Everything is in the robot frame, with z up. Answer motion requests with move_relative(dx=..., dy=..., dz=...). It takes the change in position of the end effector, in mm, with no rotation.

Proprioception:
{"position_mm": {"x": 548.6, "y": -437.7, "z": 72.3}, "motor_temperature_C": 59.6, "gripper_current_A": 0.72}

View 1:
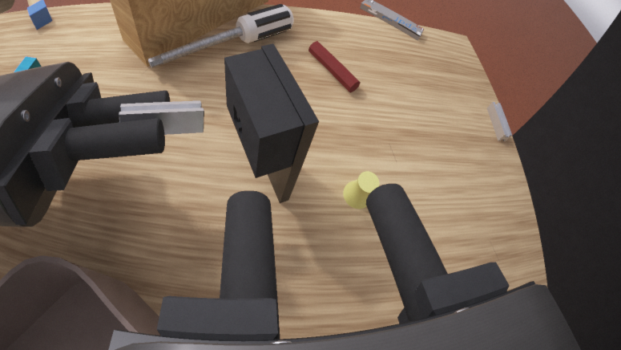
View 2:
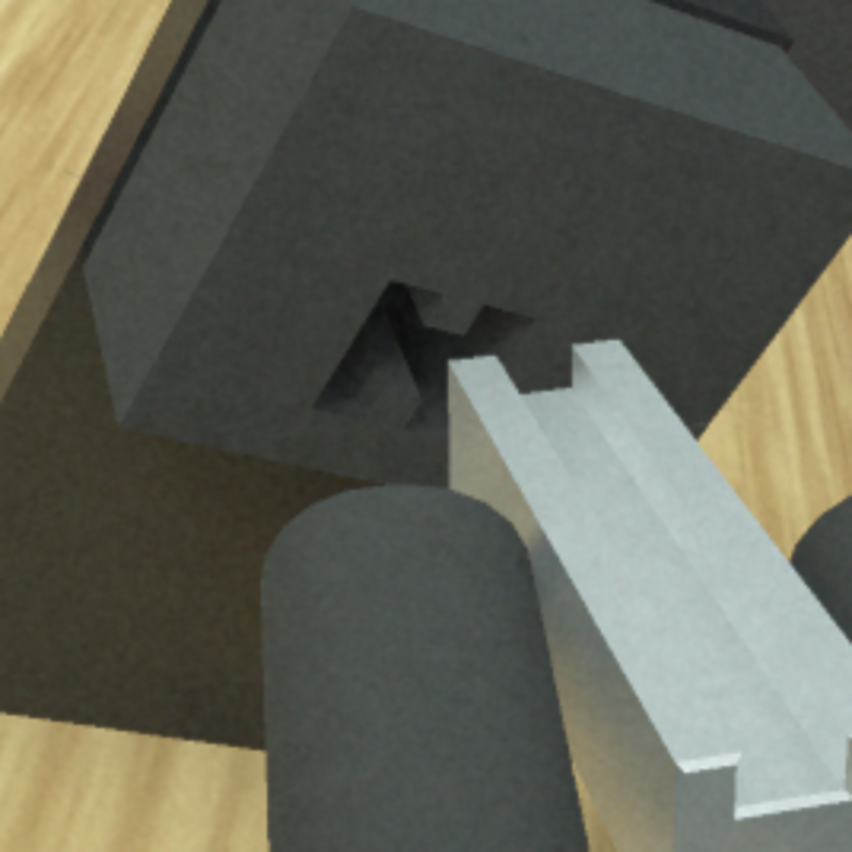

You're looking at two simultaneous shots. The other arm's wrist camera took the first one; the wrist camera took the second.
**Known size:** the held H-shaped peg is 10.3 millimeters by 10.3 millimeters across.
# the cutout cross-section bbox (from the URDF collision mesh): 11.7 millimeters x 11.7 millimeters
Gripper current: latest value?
0.72 A
